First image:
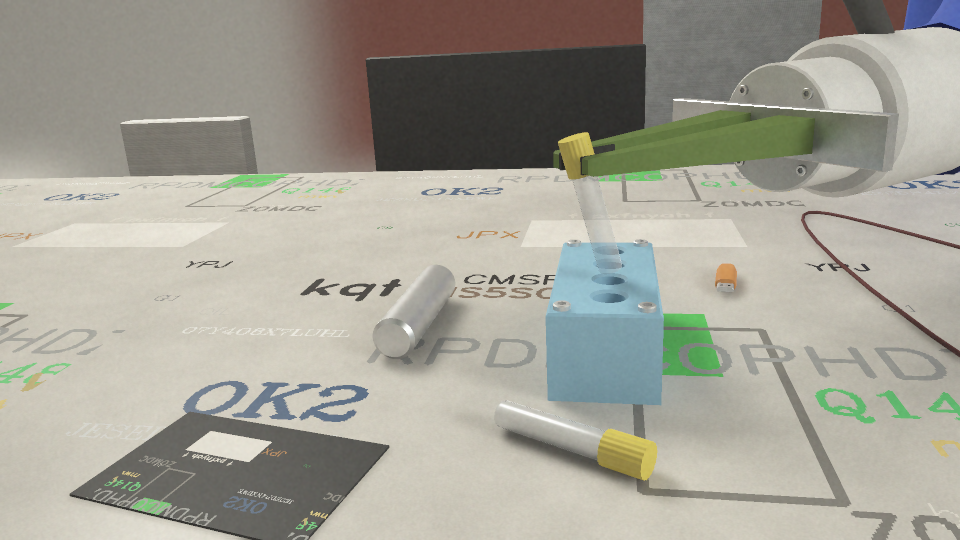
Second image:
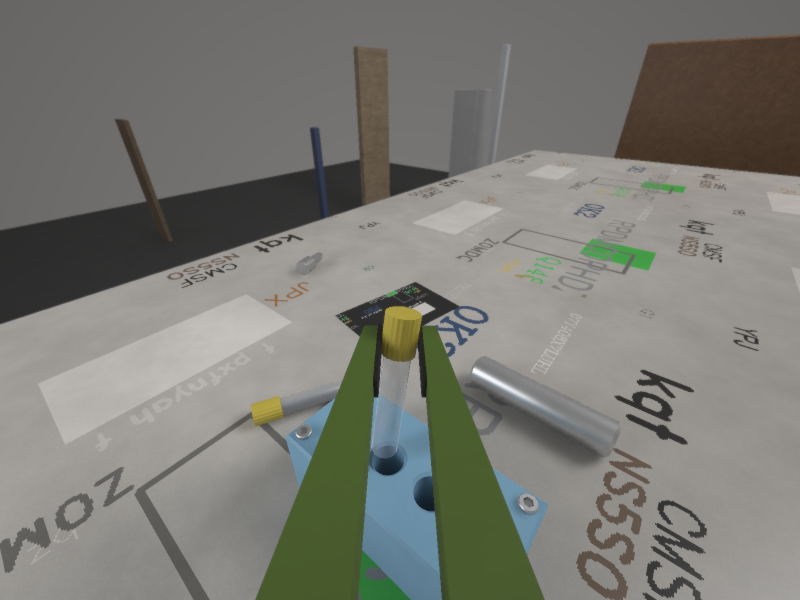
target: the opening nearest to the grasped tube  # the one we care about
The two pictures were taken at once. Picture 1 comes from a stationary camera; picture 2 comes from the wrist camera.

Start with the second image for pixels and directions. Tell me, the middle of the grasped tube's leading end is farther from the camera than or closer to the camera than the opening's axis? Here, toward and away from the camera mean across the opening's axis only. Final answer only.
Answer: farther
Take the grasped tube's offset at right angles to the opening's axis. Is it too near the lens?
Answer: No
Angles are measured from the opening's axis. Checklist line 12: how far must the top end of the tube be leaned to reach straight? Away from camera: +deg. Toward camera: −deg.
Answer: -13°
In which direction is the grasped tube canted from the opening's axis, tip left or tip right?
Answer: left
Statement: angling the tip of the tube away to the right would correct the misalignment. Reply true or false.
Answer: true
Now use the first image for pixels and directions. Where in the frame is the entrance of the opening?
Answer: x=609, y=278
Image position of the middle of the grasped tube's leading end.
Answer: x=610, y=269
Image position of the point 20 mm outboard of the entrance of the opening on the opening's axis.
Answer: x=609, y=231
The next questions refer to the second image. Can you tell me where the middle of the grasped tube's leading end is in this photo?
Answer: x=383, y=449
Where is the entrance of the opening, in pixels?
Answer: x=388, y=458
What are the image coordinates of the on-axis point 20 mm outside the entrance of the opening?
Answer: x=387, y=423
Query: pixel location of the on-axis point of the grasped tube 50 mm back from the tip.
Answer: x=401, y=327
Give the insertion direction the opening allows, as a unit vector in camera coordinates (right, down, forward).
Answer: [0.00, 0.85, 0.53]
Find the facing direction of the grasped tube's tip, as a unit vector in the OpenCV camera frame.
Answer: [-0.13, 0.94, 0.32]
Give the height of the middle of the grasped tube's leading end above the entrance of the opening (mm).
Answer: 4.4 mm
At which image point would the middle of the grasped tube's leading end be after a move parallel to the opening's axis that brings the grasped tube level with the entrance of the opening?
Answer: x=384, y=456
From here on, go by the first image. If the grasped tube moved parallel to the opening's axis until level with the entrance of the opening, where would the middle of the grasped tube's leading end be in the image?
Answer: x=610, y=280
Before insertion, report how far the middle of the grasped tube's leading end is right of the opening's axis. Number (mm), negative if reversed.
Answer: +0.5
